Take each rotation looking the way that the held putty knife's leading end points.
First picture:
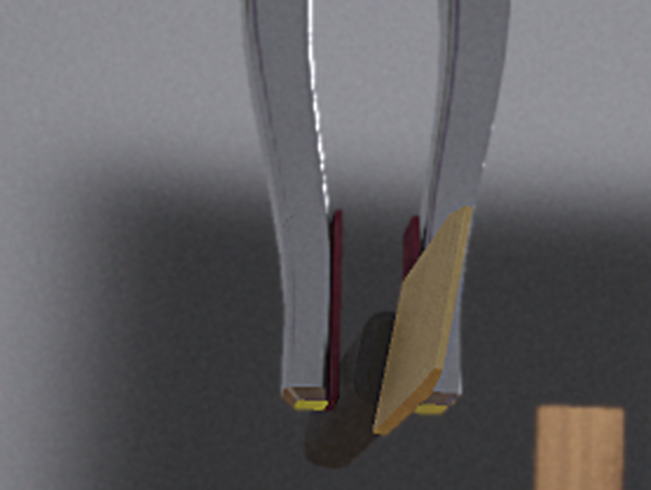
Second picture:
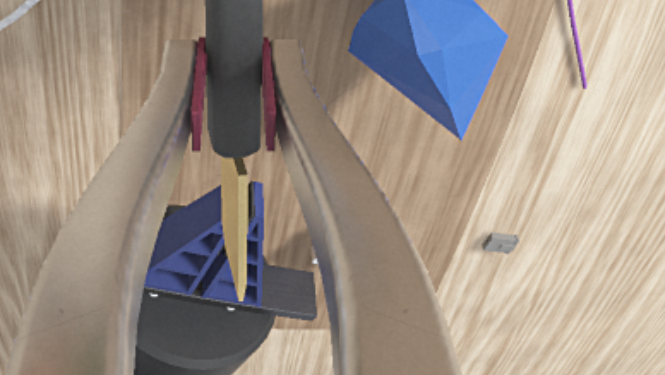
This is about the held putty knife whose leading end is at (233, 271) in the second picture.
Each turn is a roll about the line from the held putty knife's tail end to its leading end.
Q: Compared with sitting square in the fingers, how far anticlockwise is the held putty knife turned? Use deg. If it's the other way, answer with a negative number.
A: +10
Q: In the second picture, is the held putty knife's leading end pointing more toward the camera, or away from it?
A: away
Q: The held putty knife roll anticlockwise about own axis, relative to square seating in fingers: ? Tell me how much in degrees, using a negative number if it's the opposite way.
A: +10
